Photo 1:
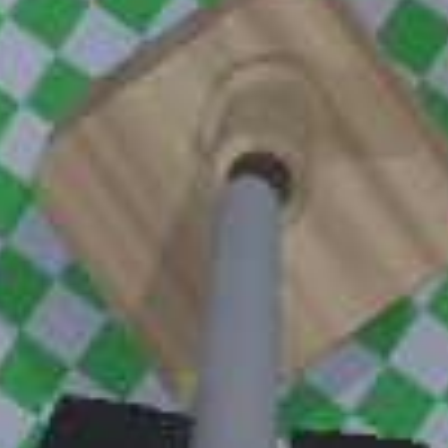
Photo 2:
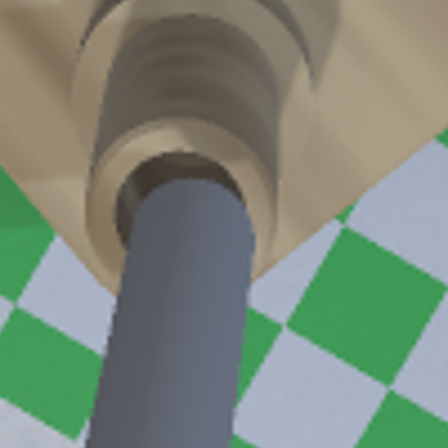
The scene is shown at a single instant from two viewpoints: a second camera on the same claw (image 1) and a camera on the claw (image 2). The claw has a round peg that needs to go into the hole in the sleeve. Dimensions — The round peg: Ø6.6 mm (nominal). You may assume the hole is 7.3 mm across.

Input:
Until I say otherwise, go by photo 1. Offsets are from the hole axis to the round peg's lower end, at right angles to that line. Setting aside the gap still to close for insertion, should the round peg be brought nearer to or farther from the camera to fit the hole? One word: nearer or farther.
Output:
nearer
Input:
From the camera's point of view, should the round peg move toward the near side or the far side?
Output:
Toward the near side.
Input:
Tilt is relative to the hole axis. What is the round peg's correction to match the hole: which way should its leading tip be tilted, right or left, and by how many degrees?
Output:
Right, 1.9 degrees
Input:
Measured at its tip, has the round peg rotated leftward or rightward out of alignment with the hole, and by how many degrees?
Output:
Leftward, 1.9°
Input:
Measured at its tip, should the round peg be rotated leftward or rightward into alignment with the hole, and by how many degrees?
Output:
Rightward, 1.9°
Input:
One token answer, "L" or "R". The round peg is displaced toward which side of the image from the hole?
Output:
L
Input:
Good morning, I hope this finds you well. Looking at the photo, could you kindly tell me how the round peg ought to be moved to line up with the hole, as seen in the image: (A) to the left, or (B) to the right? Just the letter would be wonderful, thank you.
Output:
B
